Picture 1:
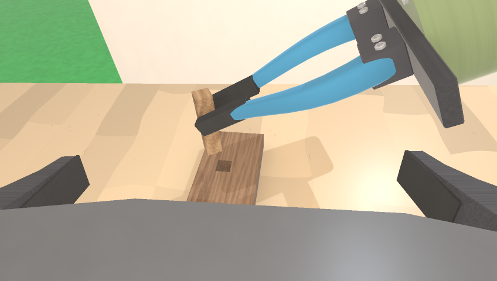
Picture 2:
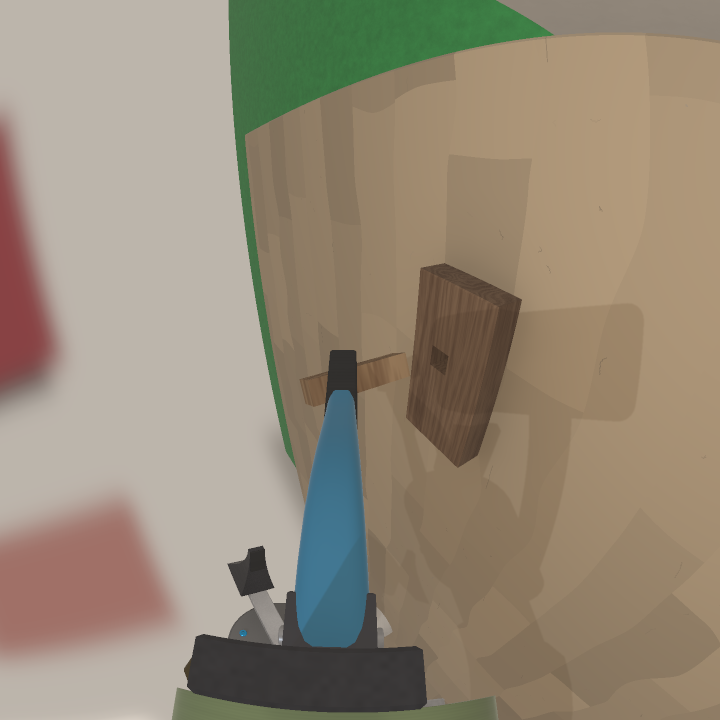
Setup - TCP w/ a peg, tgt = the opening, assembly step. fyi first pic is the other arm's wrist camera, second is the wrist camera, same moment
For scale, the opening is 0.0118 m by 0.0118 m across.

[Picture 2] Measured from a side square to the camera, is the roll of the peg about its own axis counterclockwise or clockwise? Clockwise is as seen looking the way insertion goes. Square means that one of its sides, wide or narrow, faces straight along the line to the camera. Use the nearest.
clockwise
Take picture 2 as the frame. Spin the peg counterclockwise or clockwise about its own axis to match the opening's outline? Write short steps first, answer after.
Across its tip, its midline runs from [398, 352] to [403, 375]
Matched to the opening, that would run from [402, 354] to [400, 373]
So it's rolled about 31° counterclockwise
Final answer: clockwise
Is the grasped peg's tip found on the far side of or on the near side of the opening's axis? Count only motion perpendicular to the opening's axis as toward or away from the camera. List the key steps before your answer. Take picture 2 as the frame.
Picture 2: tip at [401, 364], opening at [438, 360]
Picture 1: tip at [213, 148], opening at [223, 165]
Let g be the gap along the axis, d the offset away from picture 2's camera, and s the offset downward in picture 2
s ≈ -4.9 mm
In picture 2 it looks 17.7 mm out along the axis: 0.79 g + 0.61 d + 0.01 s = 17.7
In picture 1 it looks -6.1 mm across the axis (right is positive): -0.91 d + 0.41 s = -6.1
Solving: g = 19.0 mm, d = 4.5 mm
Final answer: far side
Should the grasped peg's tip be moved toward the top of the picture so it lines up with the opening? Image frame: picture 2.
no
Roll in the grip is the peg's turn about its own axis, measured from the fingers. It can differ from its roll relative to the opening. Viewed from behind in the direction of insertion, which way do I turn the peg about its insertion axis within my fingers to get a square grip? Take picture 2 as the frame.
Clockwise
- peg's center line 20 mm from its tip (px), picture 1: [208, 128]
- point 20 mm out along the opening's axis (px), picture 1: [221, 148]
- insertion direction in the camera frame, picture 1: [0.04, 0.72, 0.69]
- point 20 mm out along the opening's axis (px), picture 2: [407, 372]
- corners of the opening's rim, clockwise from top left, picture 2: [432, 344], [448, 356], [445, 375], [430, 364]
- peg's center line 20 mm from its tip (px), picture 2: [365, 374]
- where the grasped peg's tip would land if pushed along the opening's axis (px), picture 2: [430, 353]
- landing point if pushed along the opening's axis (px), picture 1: [216, 164]
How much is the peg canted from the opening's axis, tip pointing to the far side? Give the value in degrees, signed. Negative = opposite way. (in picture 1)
-3
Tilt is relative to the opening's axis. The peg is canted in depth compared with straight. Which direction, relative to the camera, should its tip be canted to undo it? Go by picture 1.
Away from the camera
